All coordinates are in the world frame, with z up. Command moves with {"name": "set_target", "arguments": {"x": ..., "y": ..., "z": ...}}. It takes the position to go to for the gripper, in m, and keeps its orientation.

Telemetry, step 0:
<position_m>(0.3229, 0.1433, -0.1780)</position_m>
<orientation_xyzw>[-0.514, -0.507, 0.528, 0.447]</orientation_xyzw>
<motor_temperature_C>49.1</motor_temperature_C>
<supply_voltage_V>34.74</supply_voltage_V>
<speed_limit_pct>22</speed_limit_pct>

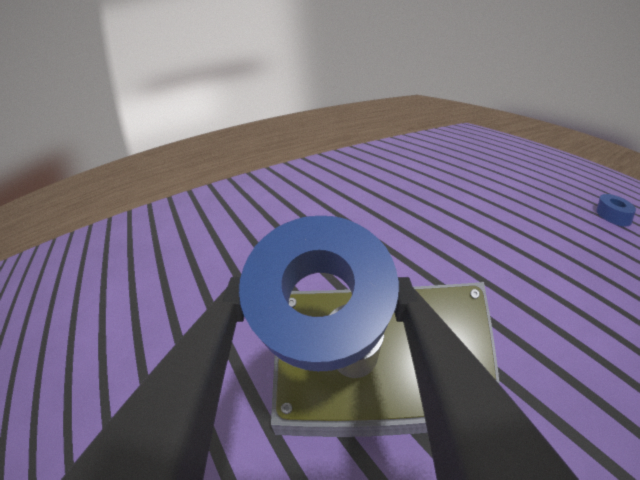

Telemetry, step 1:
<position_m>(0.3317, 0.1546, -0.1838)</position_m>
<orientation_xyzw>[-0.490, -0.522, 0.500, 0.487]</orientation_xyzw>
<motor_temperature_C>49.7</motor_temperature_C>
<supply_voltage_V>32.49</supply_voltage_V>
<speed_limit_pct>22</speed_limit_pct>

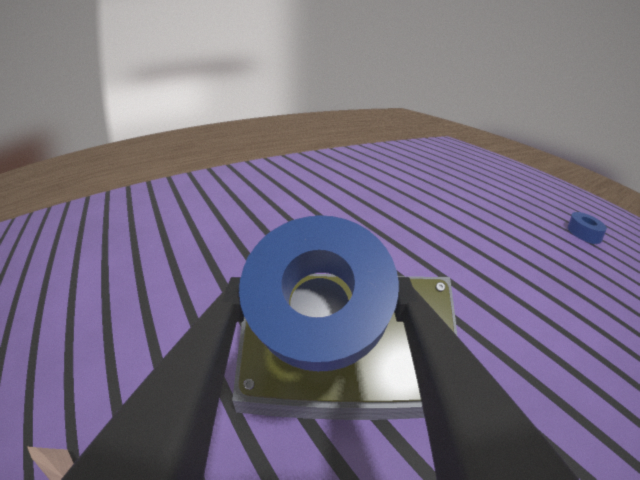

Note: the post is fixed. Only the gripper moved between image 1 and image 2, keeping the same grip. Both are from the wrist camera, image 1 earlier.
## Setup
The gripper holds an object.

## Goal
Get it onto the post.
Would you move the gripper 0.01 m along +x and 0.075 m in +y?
{"name": "set_target", "arguments": {"x": 0.3417, "y": 0.2296, "z": -0.1838}}
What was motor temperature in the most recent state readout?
49.7 C
